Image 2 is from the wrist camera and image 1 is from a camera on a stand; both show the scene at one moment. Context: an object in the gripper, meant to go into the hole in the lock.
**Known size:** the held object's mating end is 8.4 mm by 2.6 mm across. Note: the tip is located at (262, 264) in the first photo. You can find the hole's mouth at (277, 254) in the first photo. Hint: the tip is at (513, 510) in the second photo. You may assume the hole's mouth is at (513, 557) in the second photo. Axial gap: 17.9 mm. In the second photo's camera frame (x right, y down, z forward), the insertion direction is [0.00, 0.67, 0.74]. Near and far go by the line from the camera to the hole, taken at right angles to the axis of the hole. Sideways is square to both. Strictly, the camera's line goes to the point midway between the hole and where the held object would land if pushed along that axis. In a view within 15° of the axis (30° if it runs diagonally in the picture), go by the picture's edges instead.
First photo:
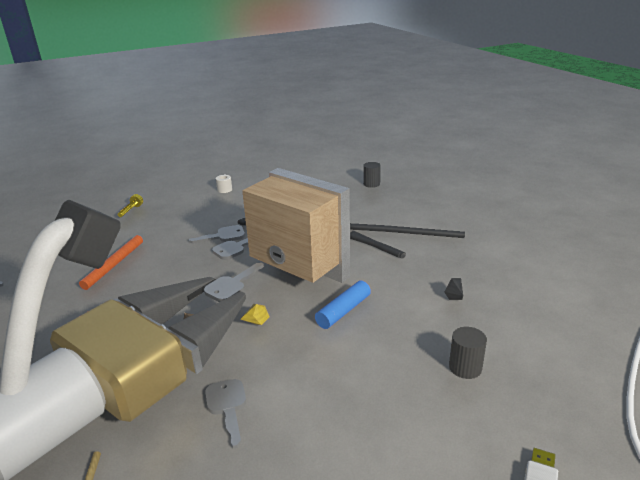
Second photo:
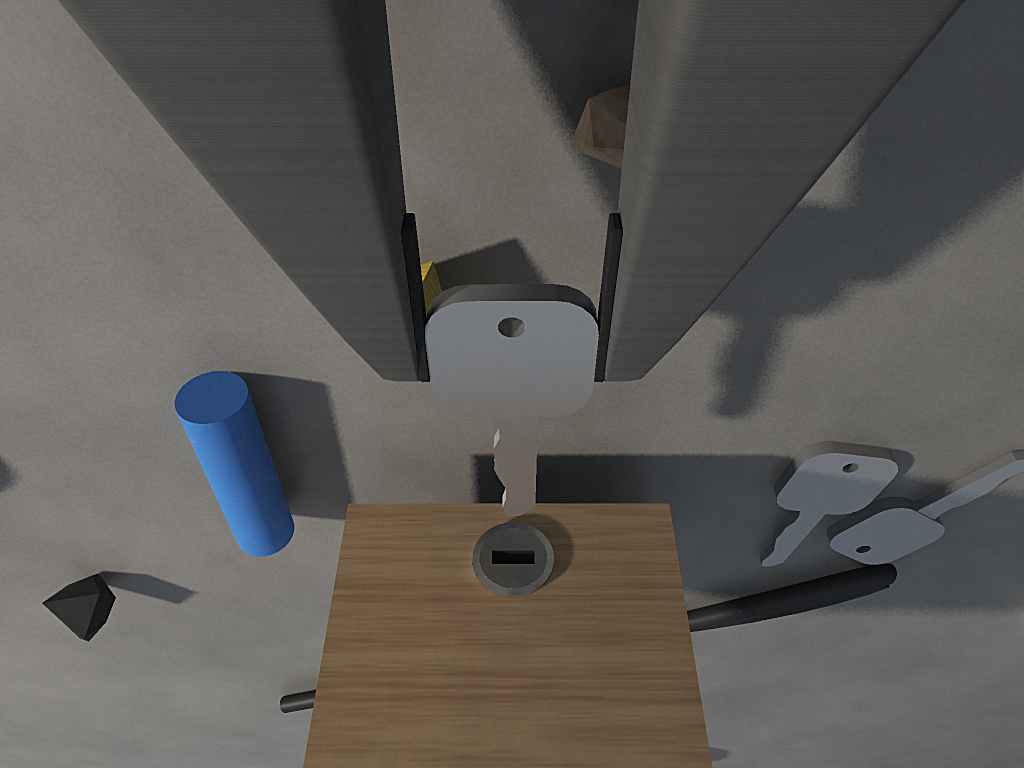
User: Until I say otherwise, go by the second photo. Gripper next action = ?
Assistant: It's lined up and straight, so slide it straight in.
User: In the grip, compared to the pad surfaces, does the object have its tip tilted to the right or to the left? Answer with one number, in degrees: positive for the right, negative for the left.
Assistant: 0.4
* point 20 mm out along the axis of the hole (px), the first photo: (260, 265)
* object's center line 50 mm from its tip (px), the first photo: (217, 293)
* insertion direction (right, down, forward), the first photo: [0.62, -0.42, 0.66]
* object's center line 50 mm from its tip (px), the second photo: (511, 322)
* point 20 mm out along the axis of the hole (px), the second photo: (513, 504)
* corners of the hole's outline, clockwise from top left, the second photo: (492, 550), (534, 550), (534, 564), (491, 564)
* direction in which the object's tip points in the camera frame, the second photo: [0.01, 0.67, 0.74]
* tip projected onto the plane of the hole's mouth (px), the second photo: (513, 556)
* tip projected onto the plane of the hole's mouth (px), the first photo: (277, 255)
